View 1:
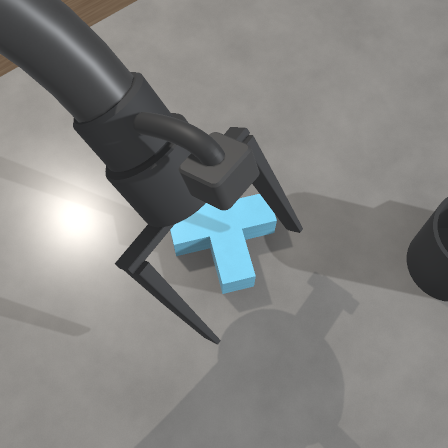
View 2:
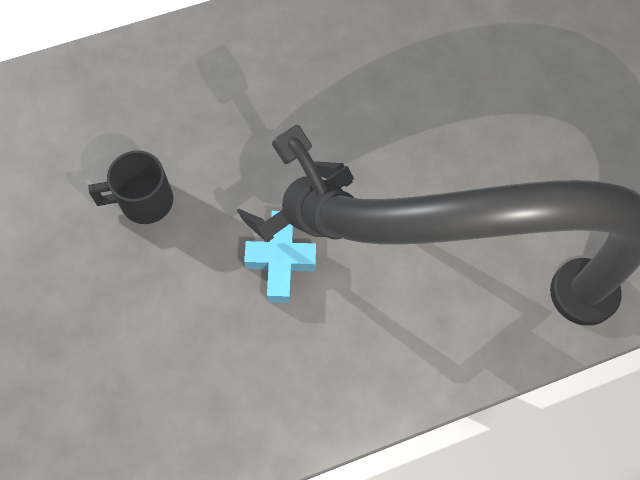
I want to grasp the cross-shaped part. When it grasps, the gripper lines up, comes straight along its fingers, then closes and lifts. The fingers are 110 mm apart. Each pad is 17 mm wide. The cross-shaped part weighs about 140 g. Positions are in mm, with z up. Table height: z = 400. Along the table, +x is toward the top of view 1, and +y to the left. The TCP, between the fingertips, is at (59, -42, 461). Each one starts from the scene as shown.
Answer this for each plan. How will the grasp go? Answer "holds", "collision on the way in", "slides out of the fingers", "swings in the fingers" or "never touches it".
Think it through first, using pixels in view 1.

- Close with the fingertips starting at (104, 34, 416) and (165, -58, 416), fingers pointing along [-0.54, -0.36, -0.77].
Open fingertips: (168, 249) and (268, 189)
Their height above the table: 16 mm
Way in: clear.
The fingers overlap it by 25 mm from their tips.
Width at the pads: 93 mm
Once gripped, the pads press on it about 15° from head-on.
Weight: about 140 g
Center of mass: (221, 224)
The pads can hold that.
Answer: holds

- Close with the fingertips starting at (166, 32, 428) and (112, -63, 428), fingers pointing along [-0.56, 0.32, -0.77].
Open fingertips: (171, 181) and (277, 237)
Their height above the table: 28 mm
Way in: clear.
The fingers overlap it by 9 mm from their tips.
They meet a corner or a slope.
That's too steep for friction to hold.
Answer: slides out of the fingers

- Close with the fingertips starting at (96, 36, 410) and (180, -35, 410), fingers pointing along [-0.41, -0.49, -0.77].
Open fingertips: (165, 260) and (243, 177)
Their height above the table: 10 mm
Way in: clear.
The fingers overlap it by 33 mm from their tips.
Width at the pads: 92 mm
Once gripped, the pads press on it head-on.
Weight: about 140 g
Center of mass: (221, 224)
The pads can hold that.
Answer: holds

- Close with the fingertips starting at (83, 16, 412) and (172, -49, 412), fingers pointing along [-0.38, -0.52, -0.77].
Open fingertips: (187, 273) and (258, 184)
Their height above the table: 12 mm
Way in: clear.
The fingers overlap it by 30 mm from their tips.
Width at the pads: 84 mm
Once gripped, the pads press on it about 25° from head-on.
Weight: about 140 g
Center of mass: (221, 224)
The pads can hold that.
Answer: holds

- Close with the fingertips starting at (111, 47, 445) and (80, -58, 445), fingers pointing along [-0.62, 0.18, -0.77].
Open fingertips: (150, 230) and (274, 265)
Their height above the table: 45 mm
Way in: clear.
Between the pads: nothing. They close 13 mm short of it.
Answer: never touches it
